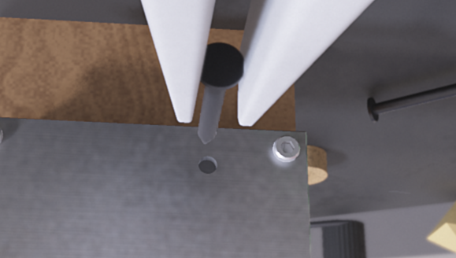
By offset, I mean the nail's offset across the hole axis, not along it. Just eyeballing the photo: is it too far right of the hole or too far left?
It's too far left.
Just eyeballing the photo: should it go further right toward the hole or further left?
It should go further right.
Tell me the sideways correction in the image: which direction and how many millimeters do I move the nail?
Right, 1.9 mm
